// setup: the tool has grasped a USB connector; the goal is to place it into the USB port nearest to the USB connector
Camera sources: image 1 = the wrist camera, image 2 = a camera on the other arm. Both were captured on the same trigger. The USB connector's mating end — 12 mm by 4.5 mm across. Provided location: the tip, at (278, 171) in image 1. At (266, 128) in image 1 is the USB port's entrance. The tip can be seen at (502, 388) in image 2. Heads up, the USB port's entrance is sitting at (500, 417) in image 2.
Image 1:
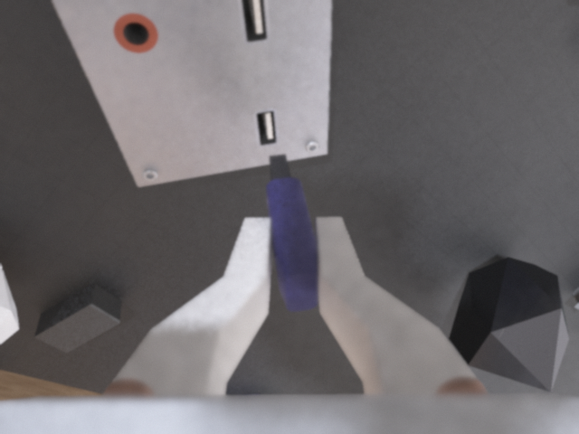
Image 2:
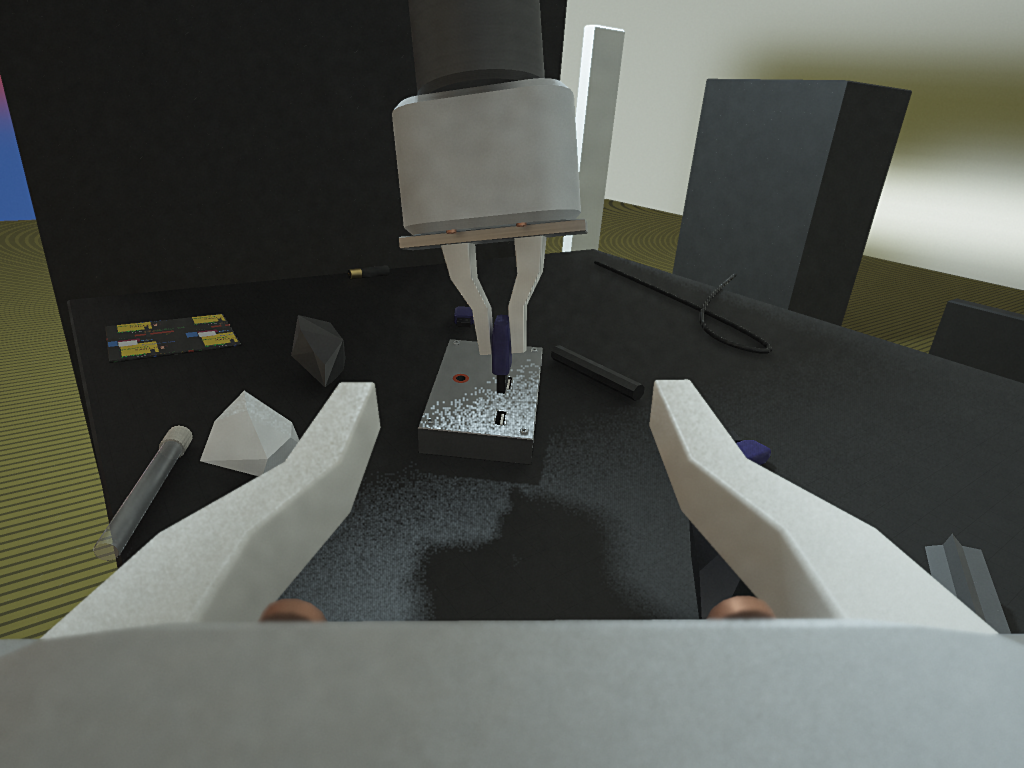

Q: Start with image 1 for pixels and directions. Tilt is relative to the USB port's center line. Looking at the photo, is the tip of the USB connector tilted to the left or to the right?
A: To the right.
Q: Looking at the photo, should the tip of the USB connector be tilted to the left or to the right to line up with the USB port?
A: To the left.
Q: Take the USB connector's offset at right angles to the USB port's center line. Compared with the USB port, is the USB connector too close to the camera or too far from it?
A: Too close
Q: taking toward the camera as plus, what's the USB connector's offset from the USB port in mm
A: +1.1 mm
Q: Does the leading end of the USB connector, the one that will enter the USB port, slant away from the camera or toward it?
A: away
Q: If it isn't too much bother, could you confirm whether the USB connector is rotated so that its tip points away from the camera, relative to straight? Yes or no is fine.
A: Yes
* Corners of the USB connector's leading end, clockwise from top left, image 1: (268, 155), (285, 153), (287, 187), (271, 189)
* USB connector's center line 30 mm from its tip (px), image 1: (295, 258)
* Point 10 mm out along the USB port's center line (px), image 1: (272, 151)
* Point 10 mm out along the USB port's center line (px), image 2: (501, 403)
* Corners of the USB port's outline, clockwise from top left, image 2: (497, 410), (506, 411), (503, 425), (494, 424)
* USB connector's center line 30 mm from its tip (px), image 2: (502, 337)
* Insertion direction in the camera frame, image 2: [-0.05, 0.83, 0.56]
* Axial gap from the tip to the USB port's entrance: 19.2 mm
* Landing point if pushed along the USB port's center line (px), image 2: (500, 416)
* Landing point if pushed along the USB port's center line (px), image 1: (266, 125)
